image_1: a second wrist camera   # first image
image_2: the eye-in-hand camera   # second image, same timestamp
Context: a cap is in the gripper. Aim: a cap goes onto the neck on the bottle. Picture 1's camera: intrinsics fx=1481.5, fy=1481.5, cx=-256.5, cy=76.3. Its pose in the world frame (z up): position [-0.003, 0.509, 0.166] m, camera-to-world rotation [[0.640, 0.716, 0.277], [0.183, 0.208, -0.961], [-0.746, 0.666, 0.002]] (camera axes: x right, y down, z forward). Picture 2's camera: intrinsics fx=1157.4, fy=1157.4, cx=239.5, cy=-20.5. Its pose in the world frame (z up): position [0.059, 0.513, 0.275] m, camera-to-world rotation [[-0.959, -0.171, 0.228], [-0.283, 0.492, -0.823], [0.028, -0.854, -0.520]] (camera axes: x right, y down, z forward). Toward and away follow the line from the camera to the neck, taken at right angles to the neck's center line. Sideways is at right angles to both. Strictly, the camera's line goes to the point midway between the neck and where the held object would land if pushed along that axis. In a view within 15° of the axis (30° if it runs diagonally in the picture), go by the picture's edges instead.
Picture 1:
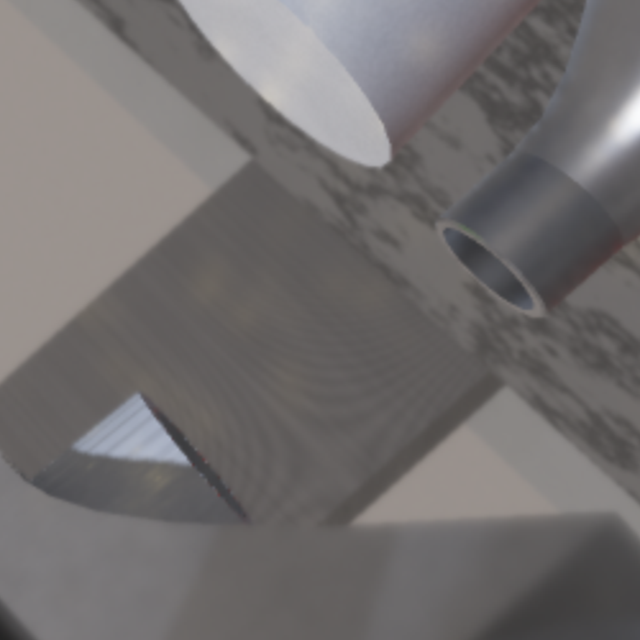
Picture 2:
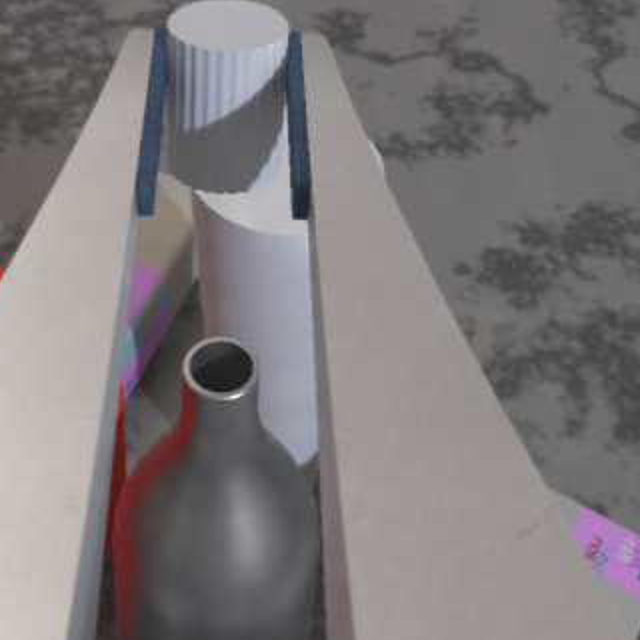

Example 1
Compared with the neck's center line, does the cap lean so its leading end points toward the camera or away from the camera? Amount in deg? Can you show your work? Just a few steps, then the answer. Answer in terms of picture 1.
If it were straight, the cap would be seen about 87° from end-on
It's seen about 94° from end-on
Its back end leans 94 - 87 = 7° away from the camera, so its leading end points toward the camera
=> toward, 7°
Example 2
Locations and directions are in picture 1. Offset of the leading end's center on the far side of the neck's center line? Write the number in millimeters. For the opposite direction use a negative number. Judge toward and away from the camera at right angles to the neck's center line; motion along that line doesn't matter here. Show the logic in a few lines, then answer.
Picture 1: leading end at (198, 461), neck at (487, 268)
Picture 2: leading end at (223, 161), neck at (221, 366)
Let g be the gap along the axis, d the offset away from picture 1's camera, and s the offset downward in picture 1
s ≈ -4.5 mm
In picture 1 it looks 33.8 mm out along the axis: 0.97 g + 0.25 d = 33.8
In picture 2 it looks 30.3 mm out along the axis: 0.65 g + 0.71 d - 0.29 s = 30.3
Solving: g = 31.8 mm, d = 11.7 mm
=> 11.7
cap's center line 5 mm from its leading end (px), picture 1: (160, 491)
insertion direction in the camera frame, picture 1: [0.75, -0.67, 0.00]
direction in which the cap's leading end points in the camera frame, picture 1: [0.74, -0.66, -0.14]
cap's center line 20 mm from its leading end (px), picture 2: (227, 46)
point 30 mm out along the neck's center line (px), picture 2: (225, 228)
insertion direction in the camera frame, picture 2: [-0.03, 0.85, 0.52]
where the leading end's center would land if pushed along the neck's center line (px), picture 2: (220, 306)
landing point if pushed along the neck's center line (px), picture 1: (428, 256)
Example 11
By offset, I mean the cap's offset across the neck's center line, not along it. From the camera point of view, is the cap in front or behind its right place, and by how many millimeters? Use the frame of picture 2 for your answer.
Behind, 12.8 mm
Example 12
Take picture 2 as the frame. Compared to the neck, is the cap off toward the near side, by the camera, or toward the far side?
Toward the far side, 12.8 mm.
